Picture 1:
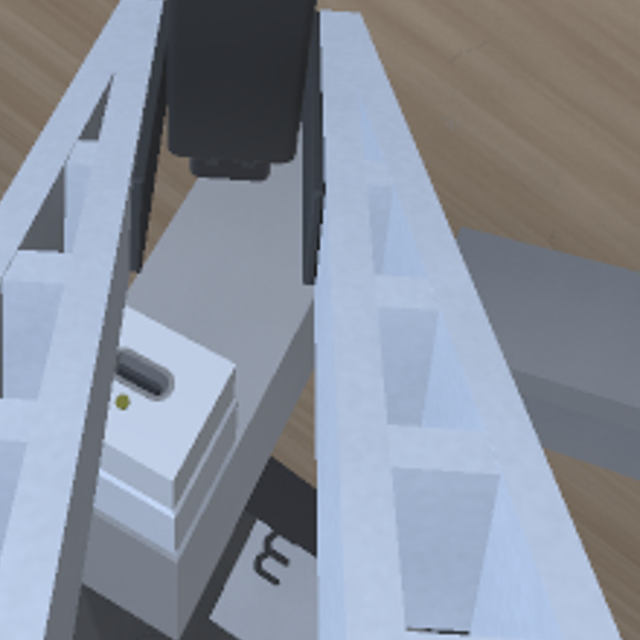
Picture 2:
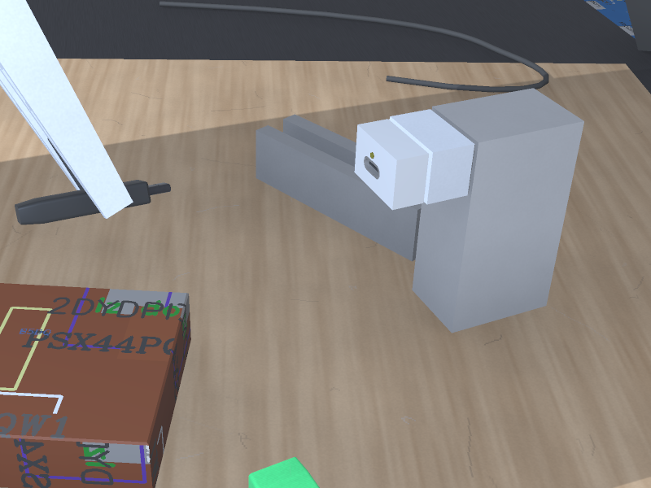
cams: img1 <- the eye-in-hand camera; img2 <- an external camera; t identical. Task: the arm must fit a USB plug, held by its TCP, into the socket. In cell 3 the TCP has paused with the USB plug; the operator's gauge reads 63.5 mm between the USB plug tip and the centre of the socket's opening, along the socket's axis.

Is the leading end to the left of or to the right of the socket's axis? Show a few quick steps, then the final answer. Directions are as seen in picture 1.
Leading end at (229, 169), socket at (139, 373)
Gap along the axis ≈ 63.5 mm
Pushed straight in, it lands at (218, 416)
Its miss has a component of 79.0 px right
Scale that way ≈ 7.32 px/mm
Offset = 79.0 / 7.32 = 10.8 mm
Answer: right

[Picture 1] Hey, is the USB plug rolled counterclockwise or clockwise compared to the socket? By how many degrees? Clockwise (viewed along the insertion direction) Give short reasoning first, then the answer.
Across its leading end, its midline runs from (189, 167) to (269, 172)
Matched to the socket, that would run from (194, 152) to (265, 187)
So it's rolled about 25° counterclockwise
Answer: 25° counterclockwise

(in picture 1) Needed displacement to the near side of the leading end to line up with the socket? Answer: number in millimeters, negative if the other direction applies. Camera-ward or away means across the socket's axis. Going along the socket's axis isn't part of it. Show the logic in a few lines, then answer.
Picture 1: leading end at (229, 169), socket at (139, 373)
Picture 2: leading end at (167, 186), socket at (371, 167)
Let g be the gap along the axis, d the offset away from picture 1's camera, and s the offset to the right in picture 1
s ≈ 10.8 mm
In picture 1 it looks 18.3 mm out along the axis: 0.39 g + 0.92 d - 0.06 s = 18.3
In picture 2 it looks 61.6 mm out along the axis: 0.9 g + 0.01 d + 0.44 s = 61.6
Solving: g = 63.2 mm, d = -6.2 mm
Answer: -6.2

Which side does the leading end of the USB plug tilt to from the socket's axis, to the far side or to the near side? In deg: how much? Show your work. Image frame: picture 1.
Leading end at (229, 169)
20 mm back along its center line: (238, 55)
If it were straight, that would be at (235, 54)
The difference has a component of 1.6 px to the near side
At about 9.06 px/mm, that's 1.6 / 9.06 = 0.2 mm
Its back end leans asin(0.2 / 20) = 1° that way, so its leading end points to the far side
Answer: 1° to the far side
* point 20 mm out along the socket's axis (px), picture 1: (135, 308)
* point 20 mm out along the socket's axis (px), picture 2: (314, 179)
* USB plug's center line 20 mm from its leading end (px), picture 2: (102, 199)
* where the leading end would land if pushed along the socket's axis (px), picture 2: (353, 150)

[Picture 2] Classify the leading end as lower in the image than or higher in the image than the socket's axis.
higher

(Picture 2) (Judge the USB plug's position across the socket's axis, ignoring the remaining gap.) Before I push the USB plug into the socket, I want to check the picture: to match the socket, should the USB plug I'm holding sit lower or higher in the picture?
lower
